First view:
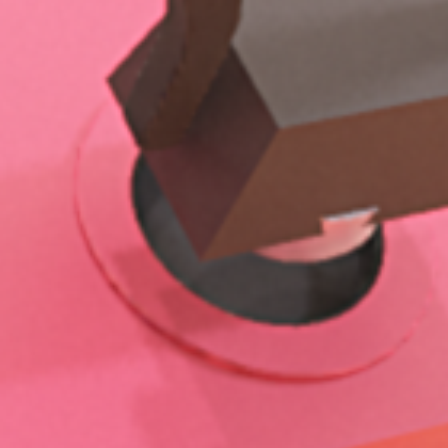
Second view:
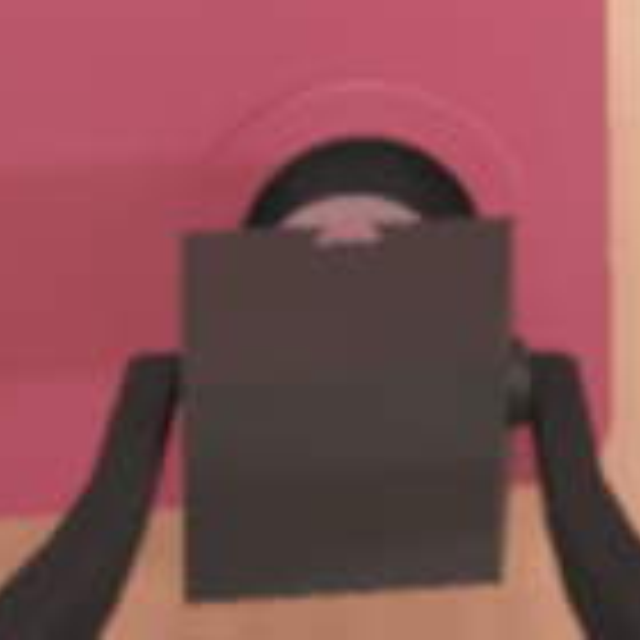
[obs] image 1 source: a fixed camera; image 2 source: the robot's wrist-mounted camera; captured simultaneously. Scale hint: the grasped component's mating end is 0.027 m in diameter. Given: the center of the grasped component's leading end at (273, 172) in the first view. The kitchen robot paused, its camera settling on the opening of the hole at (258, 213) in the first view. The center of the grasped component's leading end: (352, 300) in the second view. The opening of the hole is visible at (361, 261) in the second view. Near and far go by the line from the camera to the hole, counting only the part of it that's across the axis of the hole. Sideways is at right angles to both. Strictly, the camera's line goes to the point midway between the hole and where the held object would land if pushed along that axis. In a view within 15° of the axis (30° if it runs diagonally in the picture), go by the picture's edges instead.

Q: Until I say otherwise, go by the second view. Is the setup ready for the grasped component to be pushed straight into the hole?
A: Yes. It's lined up and straight, so push it straight in.
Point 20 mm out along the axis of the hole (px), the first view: (313, 115)
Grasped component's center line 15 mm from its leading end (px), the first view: (315, 97)
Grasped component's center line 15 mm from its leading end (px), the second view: (347, 391)
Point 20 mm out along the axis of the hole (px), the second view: (356, 372)
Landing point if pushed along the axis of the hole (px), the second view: (355, 258)
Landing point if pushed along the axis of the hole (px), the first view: (251, 211)

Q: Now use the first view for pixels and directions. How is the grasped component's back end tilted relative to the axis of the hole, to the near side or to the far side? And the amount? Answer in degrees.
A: 0.0°
